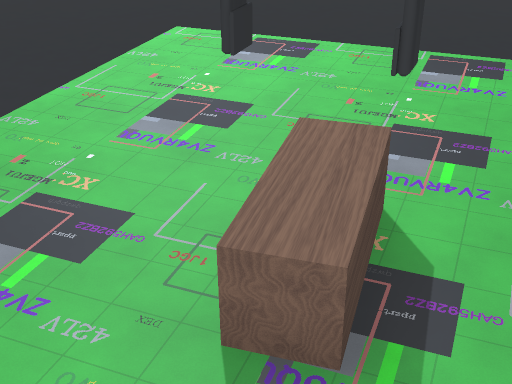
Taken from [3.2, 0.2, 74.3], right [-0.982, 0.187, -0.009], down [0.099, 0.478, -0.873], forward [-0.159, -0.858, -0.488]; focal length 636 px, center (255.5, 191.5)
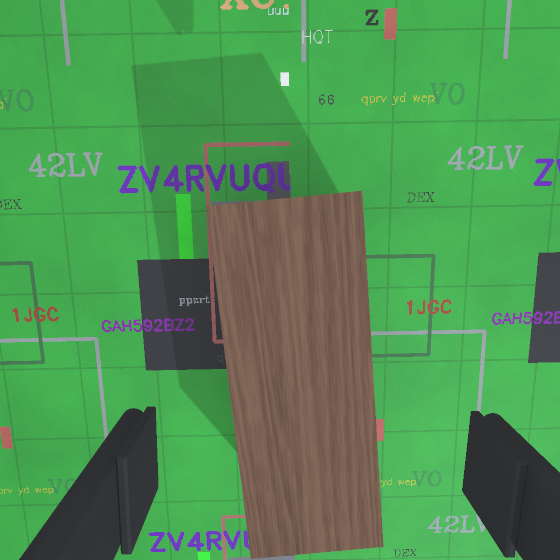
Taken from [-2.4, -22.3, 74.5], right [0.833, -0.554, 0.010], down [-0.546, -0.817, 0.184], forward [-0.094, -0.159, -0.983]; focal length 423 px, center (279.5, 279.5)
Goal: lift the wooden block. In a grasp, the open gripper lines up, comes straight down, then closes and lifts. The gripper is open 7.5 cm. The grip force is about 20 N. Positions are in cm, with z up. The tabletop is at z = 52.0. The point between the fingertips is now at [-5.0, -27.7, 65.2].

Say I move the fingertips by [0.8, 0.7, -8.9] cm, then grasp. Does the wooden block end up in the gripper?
Yes

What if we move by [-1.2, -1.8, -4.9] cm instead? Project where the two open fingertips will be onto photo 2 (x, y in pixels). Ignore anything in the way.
[197, 425] and [401, 427]

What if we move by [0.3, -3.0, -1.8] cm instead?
[241, 483] and [494, 486]

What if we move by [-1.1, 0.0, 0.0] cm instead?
[121, 470] and [426, 473]

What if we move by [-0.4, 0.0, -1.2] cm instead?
[158, 429] and [433, 432]

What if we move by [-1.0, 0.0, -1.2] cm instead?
[140, 440] and [415, 443]

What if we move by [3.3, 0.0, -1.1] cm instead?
[272, 358] and [557, 362]
